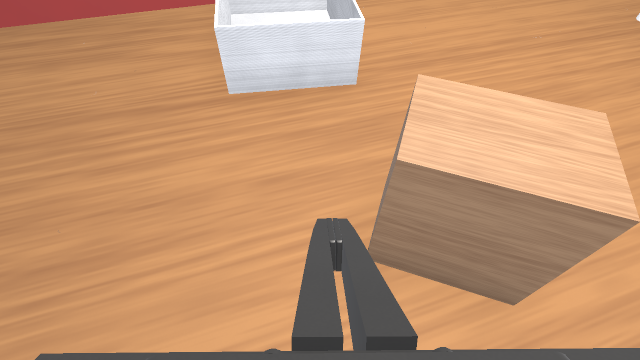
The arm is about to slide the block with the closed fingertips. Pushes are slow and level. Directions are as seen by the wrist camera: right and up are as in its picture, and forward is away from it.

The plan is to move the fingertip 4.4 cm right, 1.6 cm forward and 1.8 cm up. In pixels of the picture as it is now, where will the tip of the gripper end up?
(419, 188)

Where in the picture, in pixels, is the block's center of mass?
(468, 196)

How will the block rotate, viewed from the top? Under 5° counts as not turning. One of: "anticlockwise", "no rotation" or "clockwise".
clockwise

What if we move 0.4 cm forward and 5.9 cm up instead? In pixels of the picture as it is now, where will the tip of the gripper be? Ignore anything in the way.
(331, 100)

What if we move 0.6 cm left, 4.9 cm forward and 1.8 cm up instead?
(318, 187)

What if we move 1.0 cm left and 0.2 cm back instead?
(308, 231)

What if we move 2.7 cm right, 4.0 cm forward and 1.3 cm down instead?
(377, 243)

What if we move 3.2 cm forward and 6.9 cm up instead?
(329, 94)

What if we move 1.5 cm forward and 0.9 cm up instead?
(330, 208)

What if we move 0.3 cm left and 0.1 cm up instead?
(323, 229)

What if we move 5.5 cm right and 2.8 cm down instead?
(455, 295)
